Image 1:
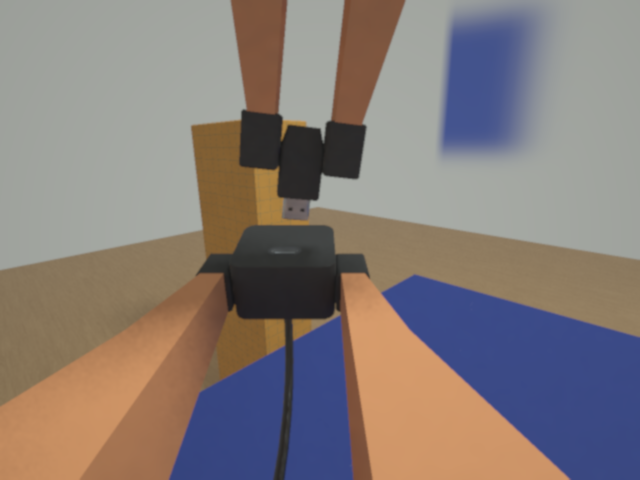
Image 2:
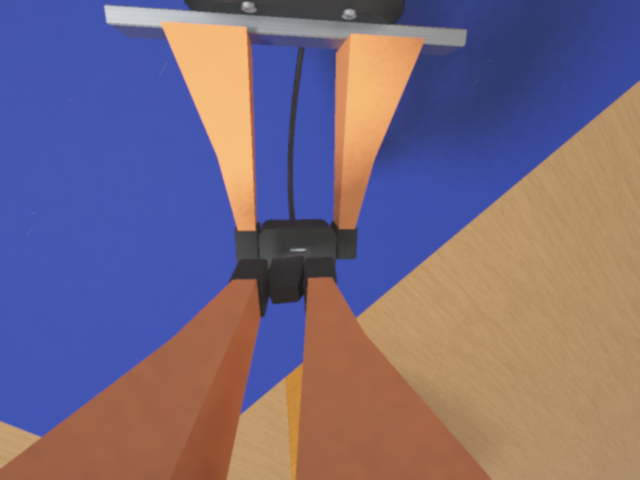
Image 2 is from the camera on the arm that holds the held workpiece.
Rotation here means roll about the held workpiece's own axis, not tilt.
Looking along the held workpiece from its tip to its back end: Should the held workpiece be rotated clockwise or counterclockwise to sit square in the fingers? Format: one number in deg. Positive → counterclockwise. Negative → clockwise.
+5
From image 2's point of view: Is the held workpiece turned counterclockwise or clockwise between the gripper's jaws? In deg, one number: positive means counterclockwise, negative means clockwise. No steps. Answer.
+5
